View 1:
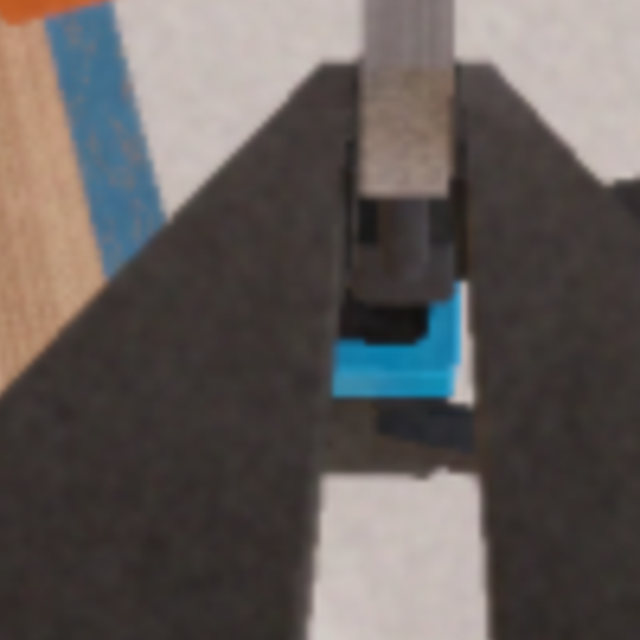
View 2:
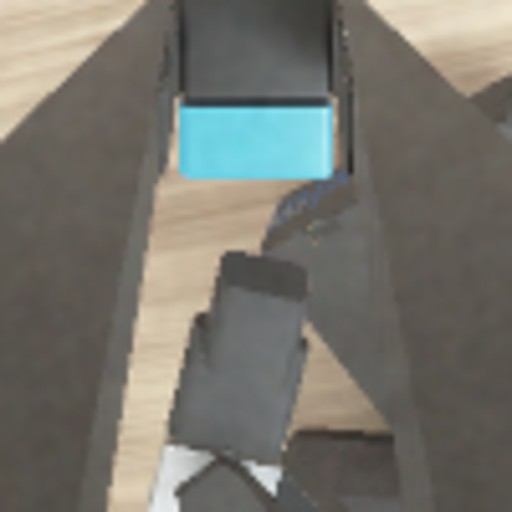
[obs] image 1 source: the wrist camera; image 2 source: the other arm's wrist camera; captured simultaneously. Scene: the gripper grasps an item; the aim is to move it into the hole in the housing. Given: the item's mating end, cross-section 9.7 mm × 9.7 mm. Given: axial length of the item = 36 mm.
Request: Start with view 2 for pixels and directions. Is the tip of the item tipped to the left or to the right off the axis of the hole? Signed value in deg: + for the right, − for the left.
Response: 13
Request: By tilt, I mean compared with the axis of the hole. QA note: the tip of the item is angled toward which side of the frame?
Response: Right
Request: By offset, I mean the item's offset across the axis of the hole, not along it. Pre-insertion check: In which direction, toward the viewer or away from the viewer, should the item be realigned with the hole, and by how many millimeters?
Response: Away from the viewer, 2 mm
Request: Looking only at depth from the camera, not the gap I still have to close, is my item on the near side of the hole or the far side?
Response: It's on the near side.
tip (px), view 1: (404,259)
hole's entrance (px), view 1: (378,293)
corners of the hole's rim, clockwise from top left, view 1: (328,242), (431,244), (430,345), (325,343)
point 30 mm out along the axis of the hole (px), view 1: (389,175)
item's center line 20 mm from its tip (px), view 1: (406,127)
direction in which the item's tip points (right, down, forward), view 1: [-0.02, 0.70, 0.71]
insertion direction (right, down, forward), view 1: [-0.06, 0.52, 0.85]
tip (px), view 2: (265,274)
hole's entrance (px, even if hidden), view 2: (256,154)
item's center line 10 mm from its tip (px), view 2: (244,361)
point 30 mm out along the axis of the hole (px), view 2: (256,424)
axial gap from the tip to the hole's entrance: 12 mm
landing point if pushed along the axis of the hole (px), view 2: (265,161)
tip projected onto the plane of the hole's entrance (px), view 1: (399,304)
